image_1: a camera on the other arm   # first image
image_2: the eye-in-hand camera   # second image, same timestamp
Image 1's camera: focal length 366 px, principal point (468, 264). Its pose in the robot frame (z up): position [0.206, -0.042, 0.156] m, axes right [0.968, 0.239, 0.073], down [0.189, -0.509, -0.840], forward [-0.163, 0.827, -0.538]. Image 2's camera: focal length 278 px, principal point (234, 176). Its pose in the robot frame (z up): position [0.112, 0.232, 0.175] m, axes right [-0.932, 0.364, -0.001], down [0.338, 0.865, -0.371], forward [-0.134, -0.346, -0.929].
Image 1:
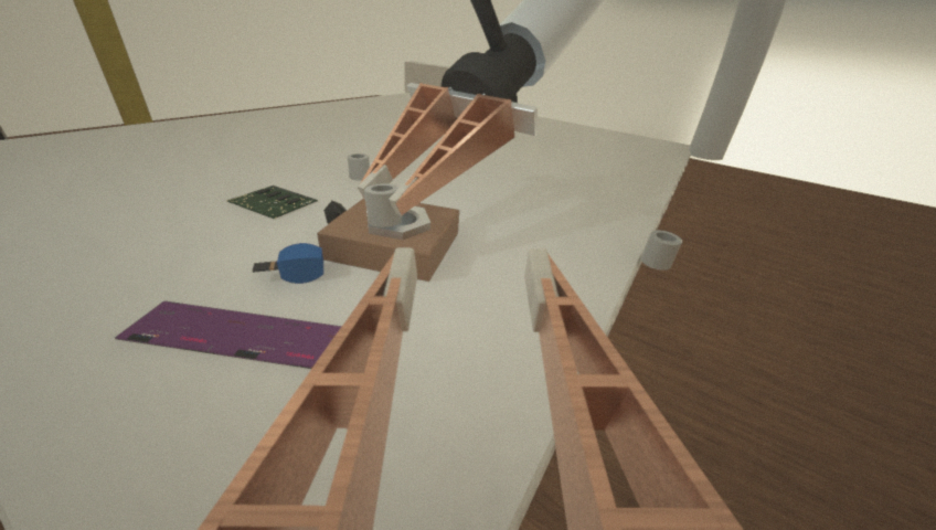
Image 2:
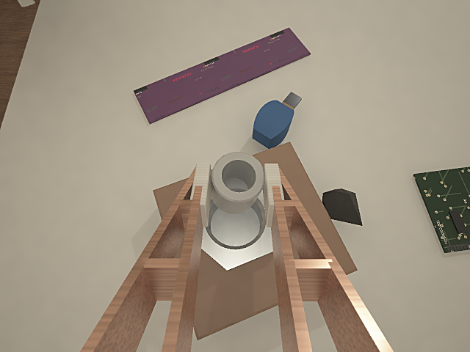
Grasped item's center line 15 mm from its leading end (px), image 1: (383, 201)
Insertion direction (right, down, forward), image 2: [0.00, 0.37, 0.93]
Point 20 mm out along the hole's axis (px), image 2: (235, 207)
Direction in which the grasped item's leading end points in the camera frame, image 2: [-0.09, 0.34, 0.94]
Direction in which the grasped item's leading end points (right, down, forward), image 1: [-0.01, 0.88, 0.47]
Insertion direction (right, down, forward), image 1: [-0.07, 0.84, 0.54]
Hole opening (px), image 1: (398, 216)
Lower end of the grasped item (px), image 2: (233, 191)
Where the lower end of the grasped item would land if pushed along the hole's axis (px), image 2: (233, 192)
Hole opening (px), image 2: (235, 217)
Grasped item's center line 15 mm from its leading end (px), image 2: (236, 182)
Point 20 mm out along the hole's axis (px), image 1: (397, 192)
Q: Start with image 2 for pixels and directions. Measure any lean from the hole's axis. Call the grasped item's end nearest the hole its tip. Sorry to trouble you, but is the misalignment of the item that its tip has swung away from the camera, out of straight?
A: Yes
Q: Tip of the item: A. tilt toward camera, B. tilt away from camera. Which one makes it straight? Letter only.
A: A
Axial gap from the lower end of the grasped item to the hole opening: 1 mm
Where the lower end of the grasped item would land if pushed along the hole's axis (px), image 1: (385, 222)
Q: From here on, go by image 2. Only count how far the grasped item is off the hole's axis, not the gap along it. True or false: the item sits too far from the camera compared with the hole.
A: True
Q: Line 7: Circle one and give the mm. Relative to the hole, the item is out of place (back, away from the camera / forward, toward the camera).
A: Back, away from the camera, 14 mm
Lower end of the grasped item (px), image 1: (385, 220)
